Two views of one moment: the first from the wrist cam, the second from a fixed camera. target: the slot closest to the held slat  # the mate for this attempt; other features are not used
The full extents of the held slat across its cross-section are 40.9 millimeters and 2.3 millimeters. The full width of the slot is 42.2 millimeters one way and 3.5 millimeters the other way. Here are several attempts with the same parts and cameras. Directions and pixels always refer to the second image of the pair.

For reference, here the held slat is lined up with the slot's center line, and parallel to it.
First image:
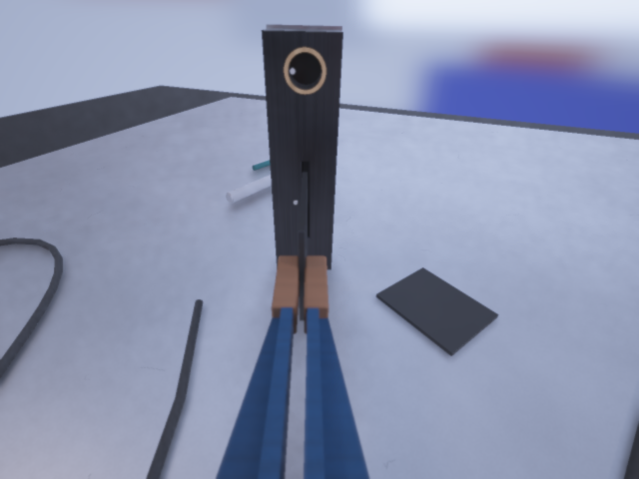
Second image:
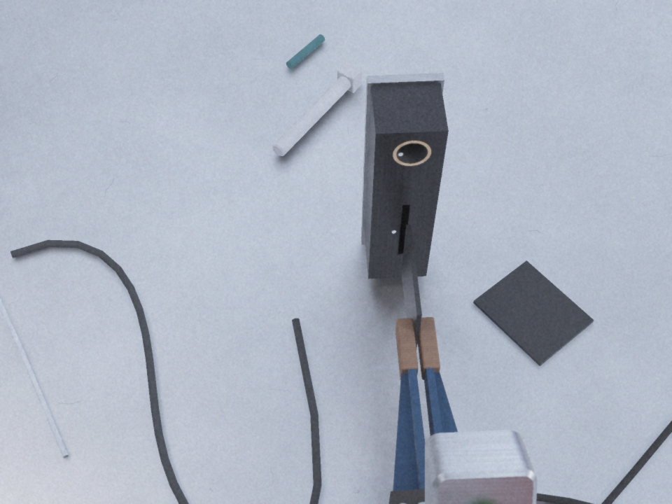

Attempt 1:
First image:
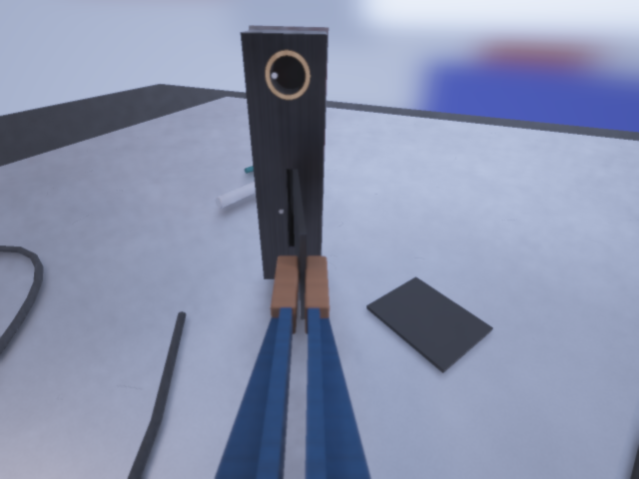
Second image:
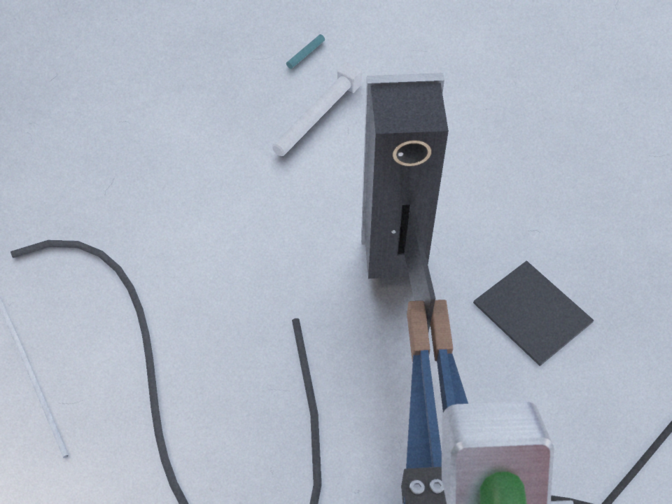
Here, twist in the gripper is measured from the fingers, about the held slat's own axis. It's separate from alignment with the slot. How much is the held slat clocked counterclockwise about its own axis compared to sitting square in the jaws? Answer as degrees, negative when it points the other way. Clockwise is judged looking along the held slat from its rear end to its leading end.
-0.1
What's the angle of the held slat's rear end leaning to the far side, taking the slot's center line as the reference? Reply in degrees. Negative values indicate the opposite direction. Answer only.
3.0
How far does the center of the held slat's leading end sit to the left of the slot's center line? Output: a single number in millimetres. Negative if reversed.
-3
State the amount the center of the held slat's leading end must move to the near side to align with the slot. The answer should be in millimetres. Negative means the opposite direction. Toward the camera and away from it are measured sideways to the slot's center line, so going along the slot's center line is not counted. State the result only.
-2
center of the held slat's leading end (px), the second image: [409, 232]
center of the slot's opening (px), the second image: [403, 231]
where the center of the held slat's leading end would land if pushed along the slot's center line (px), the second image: [408, 228]
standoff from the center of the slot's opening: 2 mm

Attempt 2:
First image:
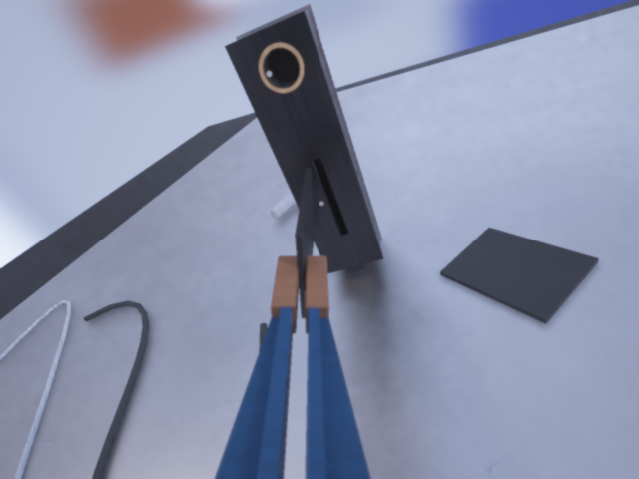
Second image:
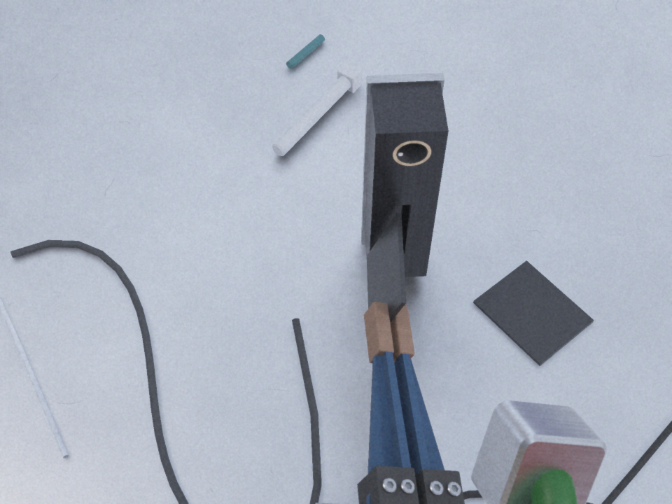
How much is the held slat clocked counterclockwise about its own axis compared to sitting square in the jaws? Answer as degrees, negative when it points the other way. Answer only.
2.2
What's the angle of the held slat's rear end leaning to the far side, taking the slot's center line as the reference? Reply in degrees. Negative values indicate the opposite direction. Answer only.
1.1
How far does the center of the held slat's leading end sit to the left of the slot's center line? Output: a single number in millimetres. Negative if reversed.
10
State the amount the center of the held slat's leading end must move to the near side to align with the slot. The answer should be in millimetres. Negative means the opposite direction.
-2
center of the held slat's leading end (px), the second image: [383, 235]
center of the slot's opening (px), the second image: [403, 231]
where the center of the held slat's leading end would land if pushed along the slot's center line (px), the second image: [382, 231]
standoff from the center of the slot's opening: 3 mm

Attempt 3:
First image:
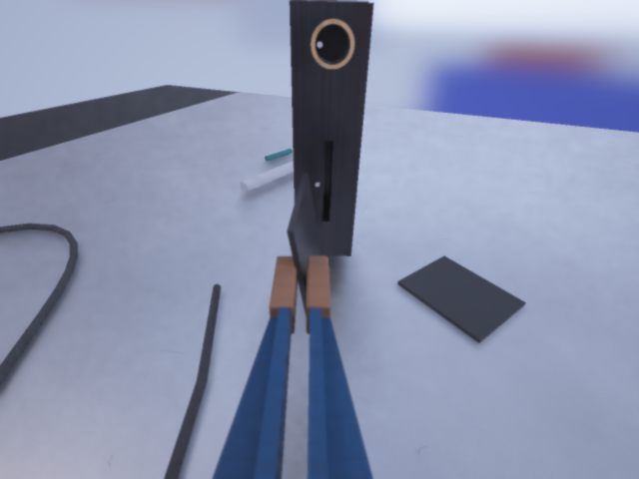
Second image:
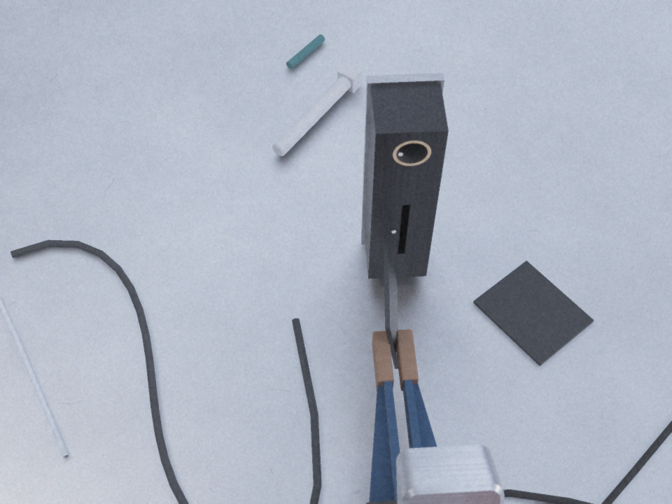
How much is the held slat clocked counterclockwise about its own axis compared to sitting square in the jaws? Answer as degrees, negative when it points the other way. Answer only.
9.0
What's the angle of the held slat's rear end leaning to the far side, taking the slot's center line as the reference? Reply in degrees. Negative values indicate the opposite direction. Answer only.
-0.6
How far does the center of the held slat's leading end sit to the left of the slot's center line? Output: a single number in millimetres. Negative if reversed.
8
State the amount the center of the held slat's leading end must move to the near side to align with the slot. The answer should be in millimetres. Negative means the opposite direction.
9
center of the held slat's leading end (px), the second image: [390, 261]
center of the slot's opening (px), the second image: [403, 231]
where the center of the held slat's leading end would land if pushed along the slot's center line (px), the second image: [388, 242]
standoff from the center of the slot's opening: 11 mm

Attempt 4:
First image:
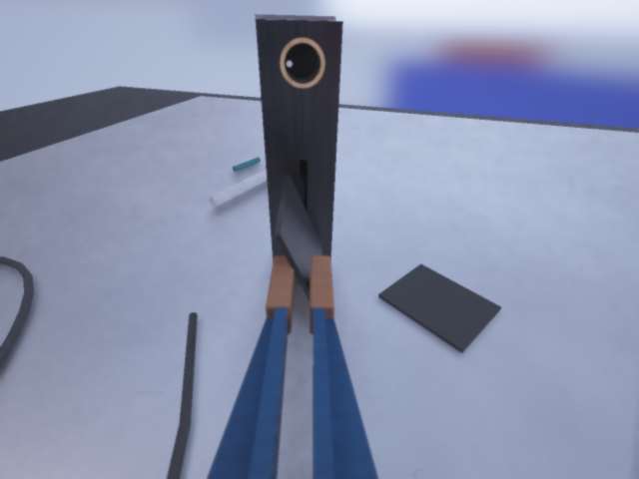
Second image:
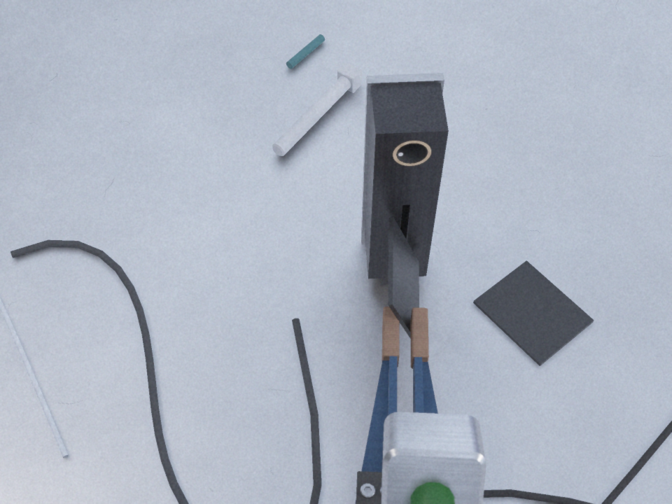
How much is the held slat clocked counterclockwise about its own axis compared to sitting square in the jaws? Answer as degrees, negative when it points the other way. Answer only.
21.6
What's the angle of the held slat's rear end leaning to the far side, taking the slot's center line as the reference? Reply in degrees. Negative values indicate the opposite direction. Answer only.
-0.8
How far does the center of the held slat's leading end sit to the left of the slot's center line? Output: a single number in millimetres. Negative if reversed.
0
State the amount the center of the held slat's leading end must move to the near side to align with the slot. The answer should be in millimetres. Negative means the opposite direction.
4
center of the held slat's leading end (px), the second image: [404, 240]
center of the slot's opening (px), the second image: [403, 231]
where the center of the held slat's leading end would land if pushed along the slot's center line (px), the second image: [403, 235]
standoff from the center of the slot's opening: 3 mm
